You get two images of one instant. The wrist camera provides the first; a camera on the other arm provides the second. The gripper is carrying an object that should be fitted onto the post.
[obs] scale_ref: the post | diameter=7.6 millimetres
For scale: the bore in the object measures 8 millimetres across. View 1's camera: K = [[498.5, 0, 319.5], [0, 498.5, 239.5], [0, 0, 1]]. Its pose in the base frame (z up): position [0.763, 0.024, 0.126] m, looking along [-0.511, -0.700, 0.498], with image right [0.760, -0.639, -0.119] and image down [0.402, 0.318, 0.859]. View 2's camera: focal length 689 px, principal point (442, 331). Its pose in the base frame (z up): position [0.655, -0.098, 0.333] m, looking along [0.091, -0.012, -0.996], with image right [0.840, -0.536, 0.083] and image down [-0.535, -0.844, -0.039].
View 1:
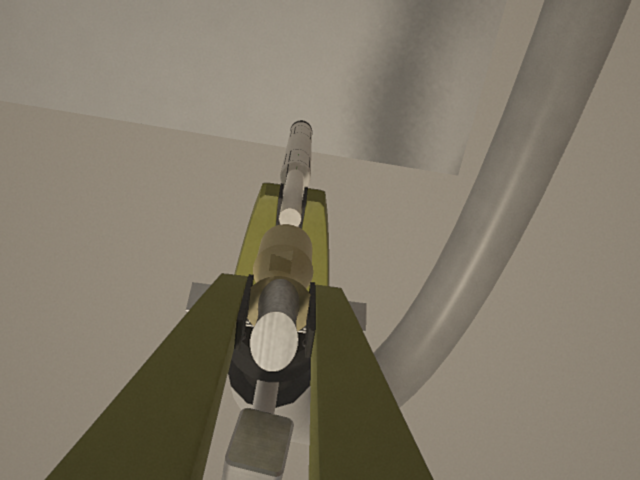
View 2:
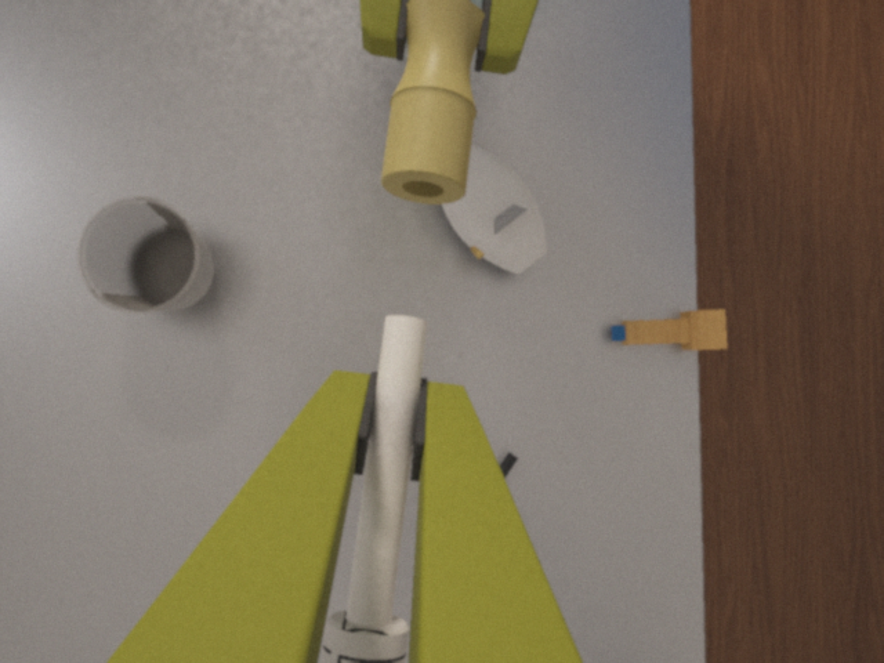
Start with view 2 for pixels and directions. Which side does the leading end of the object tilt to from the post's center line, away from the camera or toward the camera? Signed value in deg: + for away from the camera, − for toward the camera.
0.0
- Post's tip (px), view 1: (290, 218)
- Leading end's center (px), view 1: (286, 247)
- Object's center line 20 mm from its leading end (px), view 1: (282, 278)
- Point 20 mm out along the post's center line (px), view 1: (287, 241)
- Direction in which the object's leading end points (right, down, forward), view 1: [-0.01, -0.40, 0.92]
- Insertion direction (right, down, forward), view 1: [-0.01, -0.40, 0.92]
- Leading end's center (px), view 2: (423, 189)
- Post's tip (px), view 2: (406, 320)
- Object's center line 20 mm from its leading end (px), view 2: (435, 90)
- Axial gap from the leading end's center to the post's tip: 25.0 mm
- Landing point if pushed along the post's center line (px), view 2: (406, 320)
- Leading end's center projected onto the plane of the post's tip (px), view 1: (290, 218)

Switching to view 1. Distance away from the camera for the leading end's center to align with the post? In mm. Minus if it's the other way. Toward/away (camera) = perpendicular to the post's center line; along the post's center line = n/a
0.0
